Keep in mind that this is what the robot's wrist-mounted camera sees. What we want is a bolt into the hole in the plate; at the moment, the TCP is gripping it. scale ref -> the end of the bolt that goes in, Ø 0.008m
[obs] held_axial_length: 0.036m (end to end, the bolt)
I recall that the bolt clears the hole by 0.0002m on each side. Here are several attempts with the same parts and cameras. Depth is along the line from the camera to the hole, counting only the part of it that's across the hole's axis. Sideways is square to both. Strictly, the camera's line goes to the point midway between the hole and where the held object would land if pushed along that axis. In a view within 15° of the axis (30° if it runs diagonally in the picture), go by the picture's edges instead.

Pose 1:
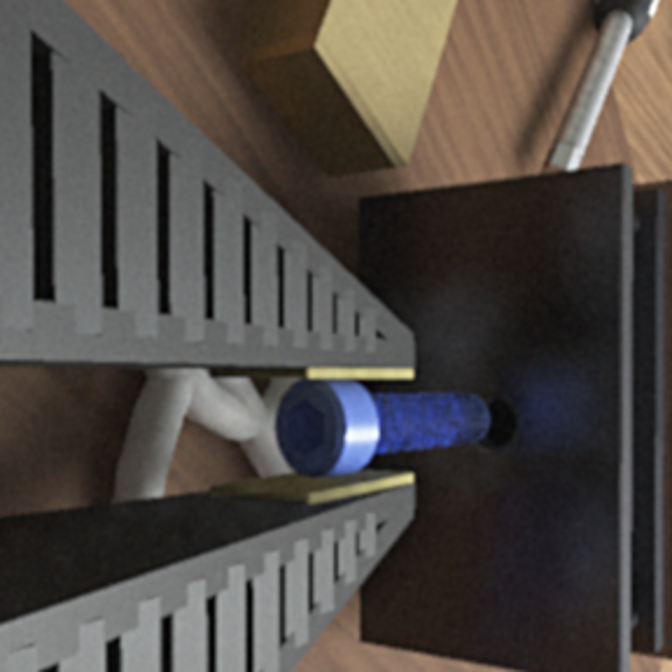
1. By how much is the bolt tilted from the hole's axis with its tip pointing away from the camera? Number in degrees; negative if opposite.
-8
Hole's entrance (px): x=490, y=423

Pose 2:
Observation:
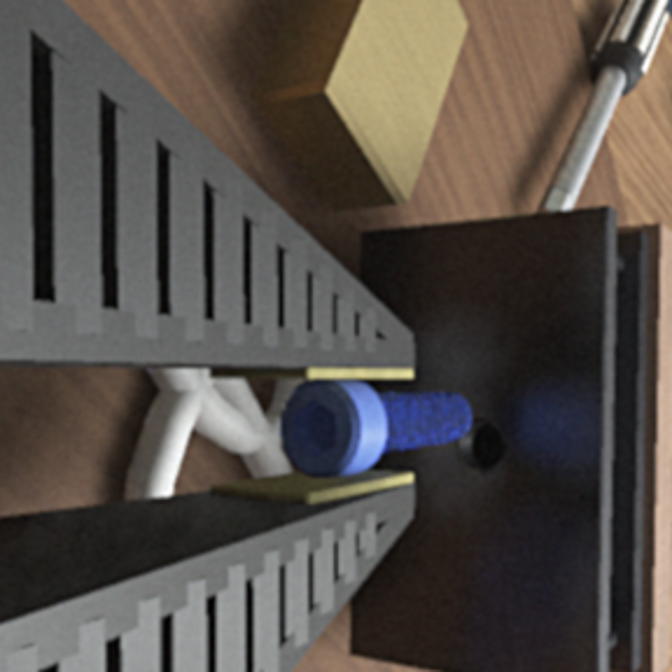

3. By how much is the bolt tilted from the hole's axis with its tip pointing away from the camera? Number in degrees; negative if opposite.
0
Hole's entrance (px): x=480, y=446

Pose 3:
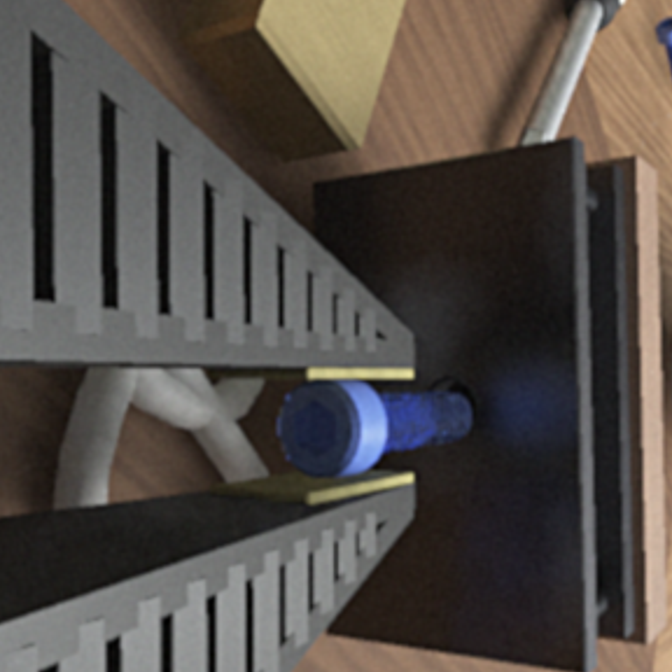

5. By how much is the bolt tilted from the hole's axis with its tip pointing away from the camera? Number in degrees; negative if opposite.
0
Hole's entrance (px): x=450, y=406

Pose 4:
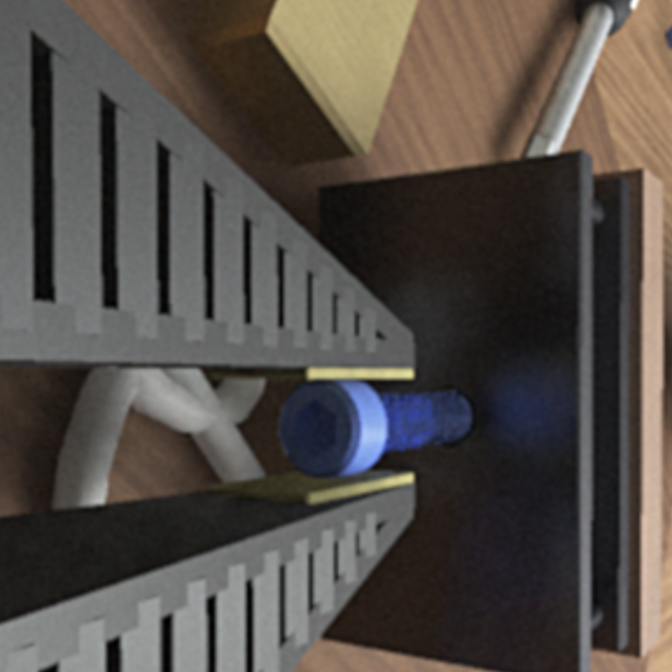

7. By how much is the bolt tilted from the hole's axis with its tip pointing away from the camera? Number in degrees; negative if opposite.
0
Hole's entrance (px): x=450, y=416

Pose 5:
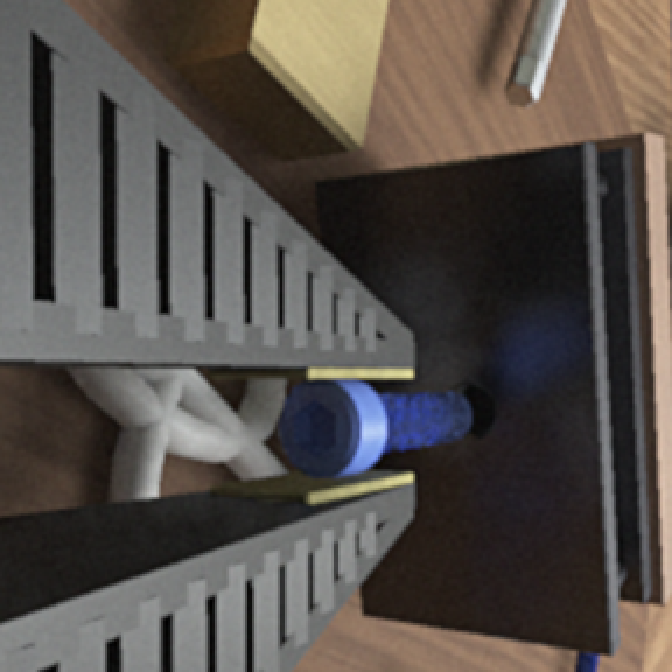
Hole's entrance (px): x=470, y=410

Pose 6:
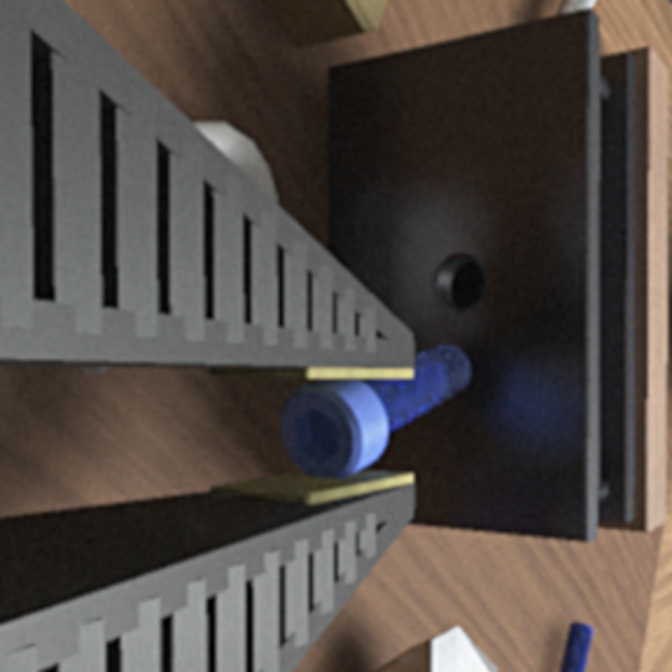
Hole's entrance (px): x=459, y=283

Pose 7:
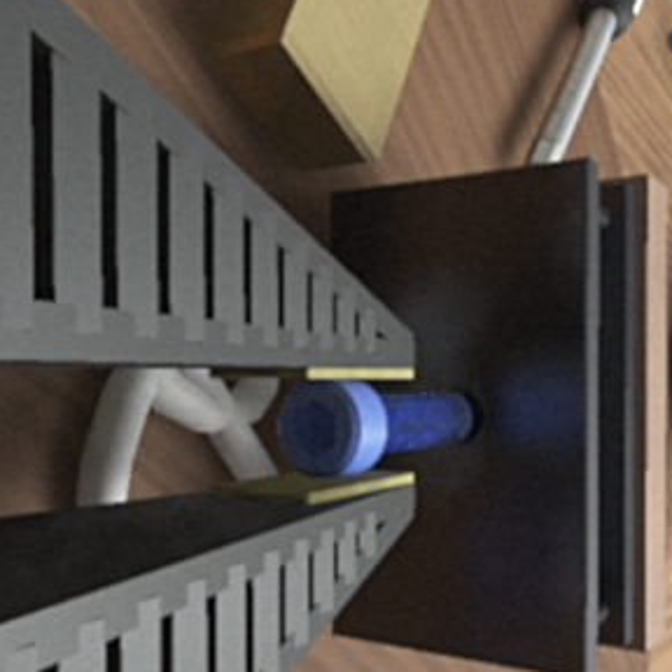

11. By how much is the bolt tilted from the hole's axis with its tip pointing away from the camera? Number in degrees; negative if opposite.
0
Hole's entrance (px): x=459, y=416

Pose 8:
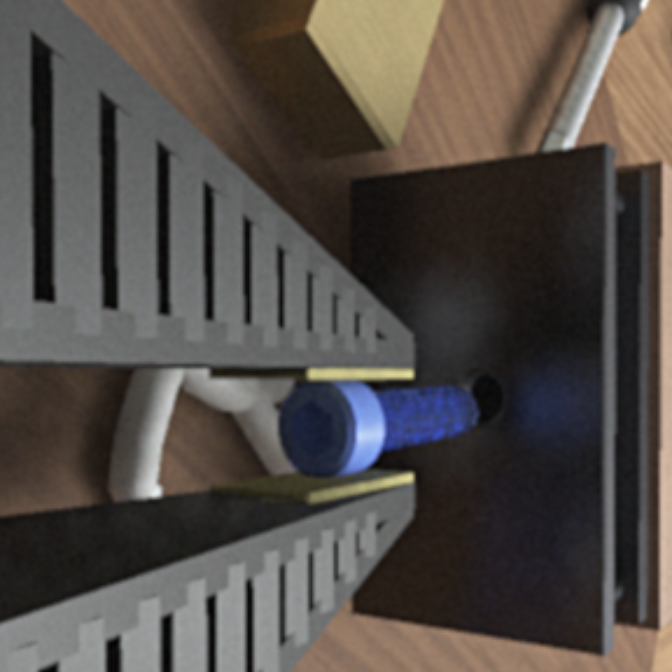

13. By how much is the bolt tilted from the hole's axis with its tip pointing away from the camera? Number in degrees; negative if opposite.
-2
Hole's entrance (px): x=478, y=398
